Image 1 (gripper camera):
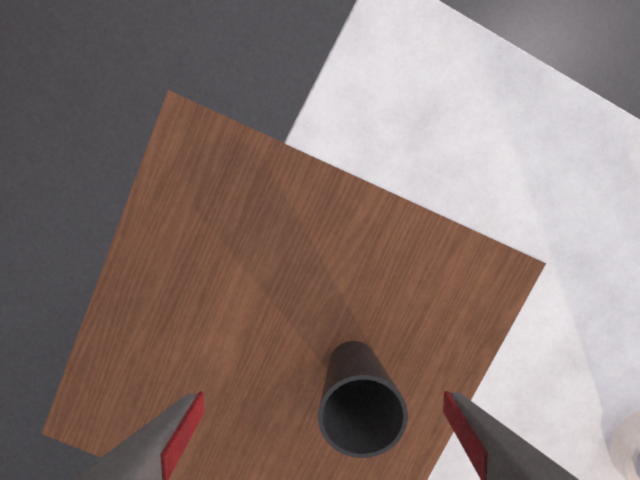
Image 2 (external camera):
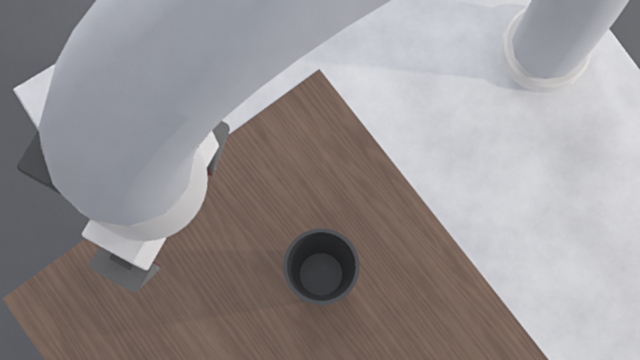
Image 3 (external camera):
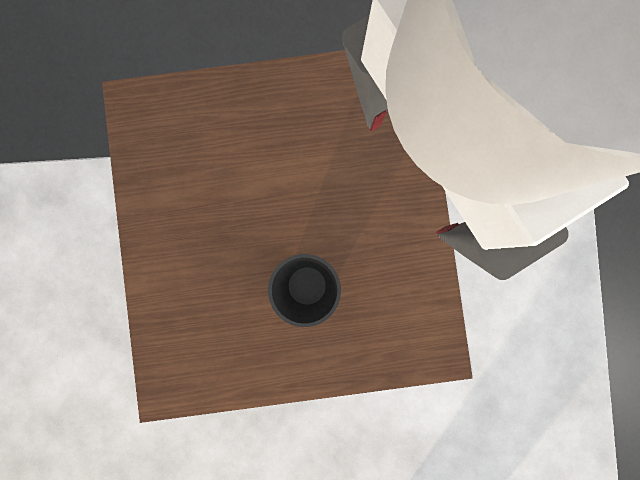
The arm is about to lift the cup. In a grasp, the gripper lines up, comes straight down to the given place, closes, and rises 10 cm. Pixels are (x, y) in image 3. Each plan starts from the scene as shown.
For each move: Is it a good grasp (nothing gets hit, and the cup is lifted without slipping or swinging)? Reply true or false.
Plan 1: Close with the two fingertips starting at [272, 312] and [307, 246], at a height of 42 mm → true
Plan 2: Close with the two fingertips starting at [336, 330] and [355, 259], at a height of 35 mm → false
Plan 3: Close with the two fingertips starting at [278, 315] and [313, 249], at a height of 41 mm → true
